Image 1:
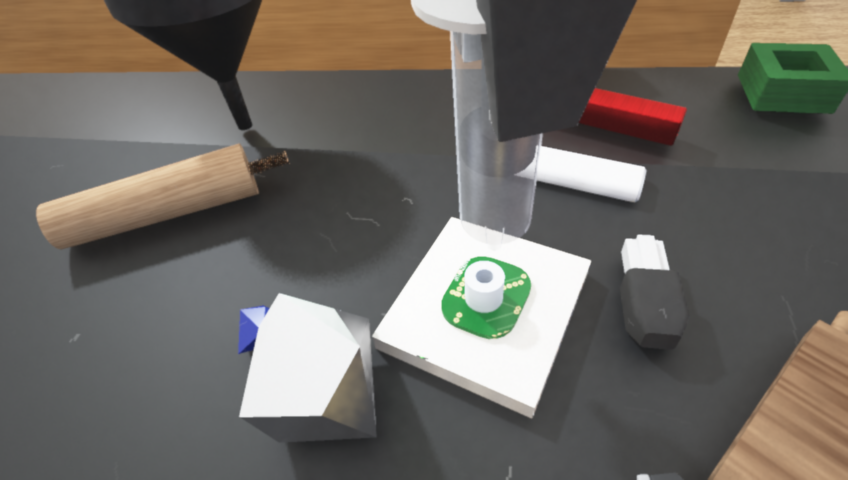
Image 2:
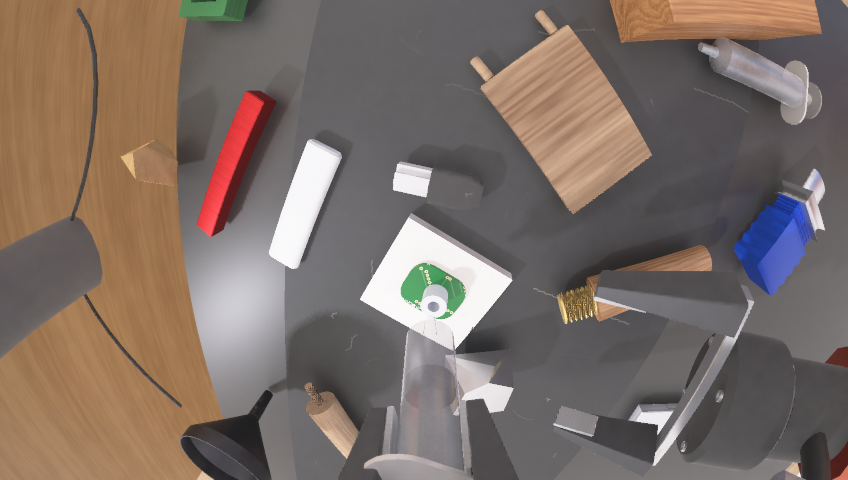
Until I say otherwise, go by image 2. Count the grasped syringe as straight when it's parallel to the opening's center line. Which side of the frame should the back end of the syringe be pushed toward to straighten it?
Left
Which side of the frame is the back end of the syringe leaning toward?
Right
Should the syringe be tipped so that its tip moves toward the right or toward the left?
Its tip should move toward the right.
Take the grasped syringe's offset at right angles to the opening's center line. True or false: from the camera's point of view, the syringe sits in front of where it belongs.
True
